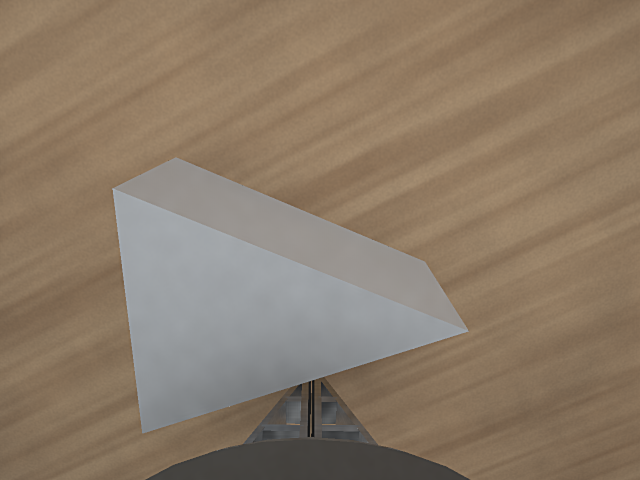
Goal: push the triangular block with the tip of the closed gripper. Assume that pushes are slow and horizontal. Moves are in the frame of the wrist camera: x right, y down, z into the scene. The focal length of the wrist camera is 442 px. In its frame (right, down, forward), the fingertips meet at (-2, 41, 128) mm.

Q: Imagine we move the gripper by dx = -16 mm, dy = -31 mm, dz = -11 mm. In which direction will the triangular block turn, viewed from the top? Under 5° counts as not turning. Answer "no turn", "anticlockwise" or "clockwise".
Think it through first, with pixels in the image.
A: The push goes from (311, 382) to (248, 277).
In the image, it goes mostly up.
The center of mass is at (255, 285). Projected to the push's height, it's at (261, 267).
The push's line passes left of the center of mass.
Pushing up, left of the center of mass, turns it clockwise.
Answer: clockwise

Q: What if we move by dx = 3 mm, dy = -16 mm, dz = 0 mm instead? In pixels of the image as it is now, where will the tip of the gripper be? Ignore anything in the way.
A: (322, 329)
